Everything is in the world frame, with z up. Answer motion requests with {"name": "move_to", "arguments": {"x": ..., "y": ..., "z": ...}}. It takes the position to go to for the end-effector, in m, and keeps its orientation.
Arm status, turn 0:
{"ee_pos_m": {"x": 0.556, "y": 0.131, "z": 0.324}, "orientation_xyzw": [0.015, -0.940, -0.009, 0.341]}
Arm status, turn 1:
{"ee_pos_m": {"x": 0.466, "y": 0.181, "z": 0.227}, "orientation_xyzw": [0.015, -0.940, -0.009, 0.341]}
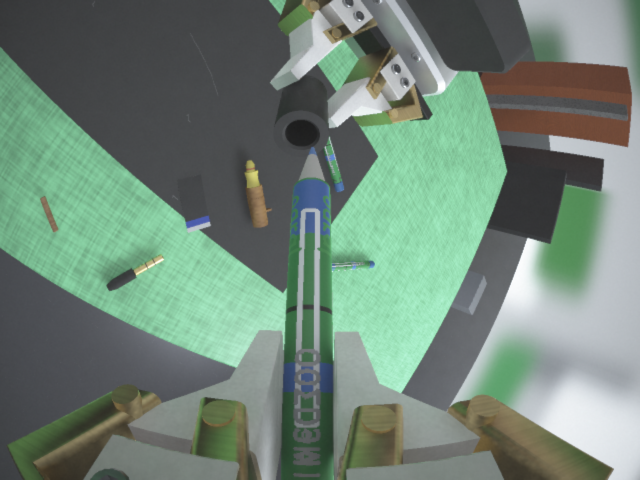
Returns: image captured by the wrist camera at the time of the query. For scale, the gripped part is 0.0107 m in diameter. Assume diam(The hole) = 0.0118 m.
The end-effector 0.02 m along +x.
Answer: {"name": "move_to", "arguments": {"x": 0.486, "y": 0.181, "z": 0.227}}
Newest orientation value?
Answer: [0.015, -0.940, -0.009, 0.341]
